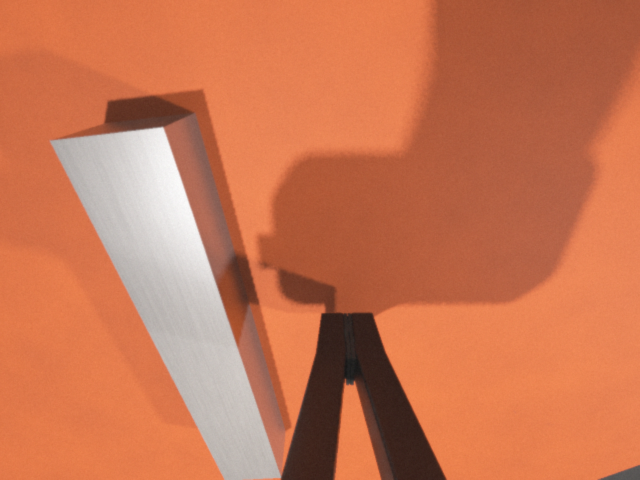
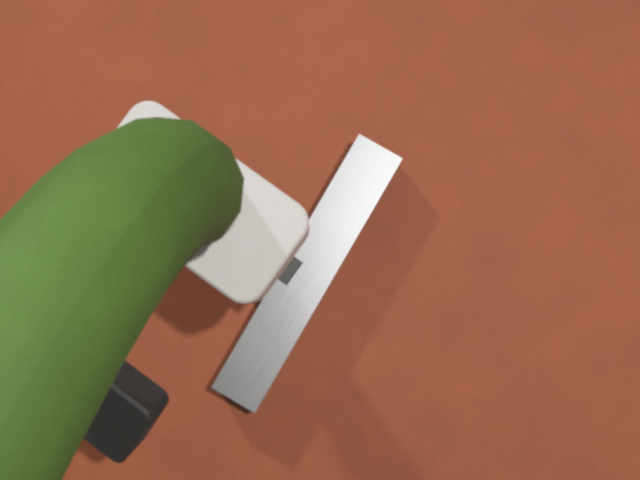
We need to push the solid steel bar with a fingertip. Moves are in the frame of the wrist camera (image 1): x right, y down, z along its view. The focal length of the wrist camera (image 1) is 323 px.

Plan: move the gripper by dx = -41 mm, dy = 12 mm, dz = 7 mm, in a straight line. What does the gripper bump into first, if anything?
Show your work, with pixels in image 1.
Path of the gripper's tip: [346, 326] to [255, 348]
Height above the table: 10 mm to 10 mm
After 31 mm, a finger hits the solid steel bar at [247, 381].
Answer: The solid steel bar

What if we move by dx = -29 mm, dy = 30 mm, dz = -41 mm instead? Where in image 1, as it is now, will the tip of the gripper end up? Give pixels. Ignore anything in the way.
[262, 457]

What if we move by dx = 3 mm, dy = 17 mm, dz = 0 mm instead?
[354, 364]
